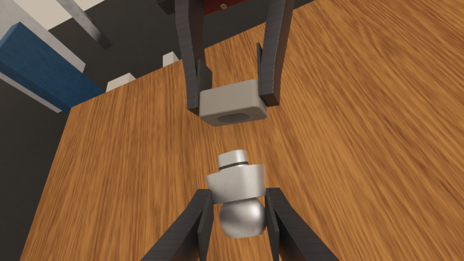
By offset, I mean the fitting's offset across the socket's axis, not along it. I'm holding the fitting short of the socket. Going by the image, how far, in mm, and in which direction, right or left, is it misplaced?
1.5 mm, left
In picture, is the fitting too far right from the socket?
No
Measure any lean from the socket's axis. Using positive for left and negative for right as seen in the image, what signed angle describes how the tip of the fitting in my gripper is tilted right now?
8°
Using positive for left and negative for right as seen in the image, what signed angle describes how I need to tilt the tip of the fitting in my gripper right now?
-8°
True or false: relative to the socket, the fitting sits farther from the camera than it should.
False
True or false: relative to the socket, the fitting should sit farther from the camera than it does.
True
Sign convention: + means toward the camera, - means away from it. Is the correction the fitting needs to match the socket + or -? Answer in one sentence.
The correction is -.
